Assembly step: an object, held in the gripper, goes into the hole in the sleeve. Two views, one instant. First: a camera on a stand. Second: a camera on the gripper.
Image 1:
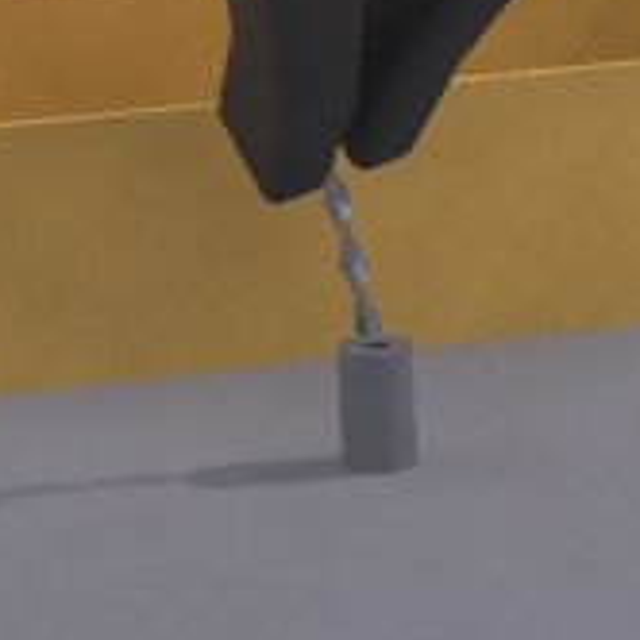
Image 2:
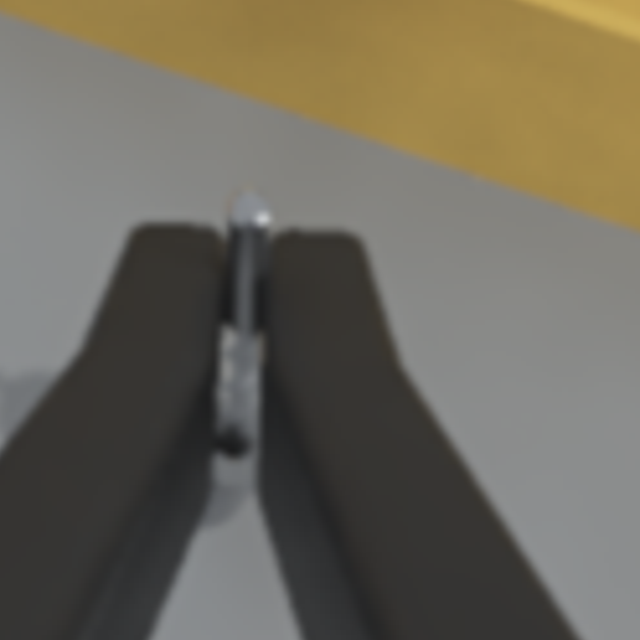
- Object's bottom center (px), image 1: (369, 331)
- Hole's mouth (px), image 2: (233, 441)

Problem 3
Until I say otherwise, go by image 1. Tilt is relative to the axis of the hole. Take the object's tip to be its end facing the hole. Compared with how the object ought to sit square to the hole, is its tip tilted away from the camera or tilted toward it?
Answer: Away from the camera

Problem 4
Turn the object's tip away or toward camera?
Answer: toward
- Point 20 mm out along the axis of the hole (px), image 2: (282, 372)
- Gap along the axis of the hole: 1.3 mm
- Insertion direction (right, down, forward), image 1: [0.06, 0.96, 0.28]
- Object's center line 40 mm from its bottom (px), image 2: (246, 252)
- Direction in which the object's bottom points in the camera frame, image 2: [-0.04, 0.49, 0.87]
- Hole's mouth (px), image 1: (374, 344)

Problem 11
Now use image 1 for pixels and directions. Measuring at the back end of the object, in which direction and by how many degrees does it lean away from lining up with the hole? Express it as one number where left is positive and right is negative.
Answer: +11°

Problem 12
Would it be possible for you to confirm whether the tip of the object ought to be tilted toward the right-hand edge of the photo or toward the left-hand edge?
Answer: It ought to be tilted toward the left-hand edge.
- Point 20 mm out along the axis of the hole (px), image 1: (367, 185)
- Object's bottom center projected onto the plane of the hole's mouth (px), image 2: (234, 428)
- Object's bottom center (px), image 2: (237, 423)
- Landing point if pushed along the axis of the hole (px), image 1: (369, 342)
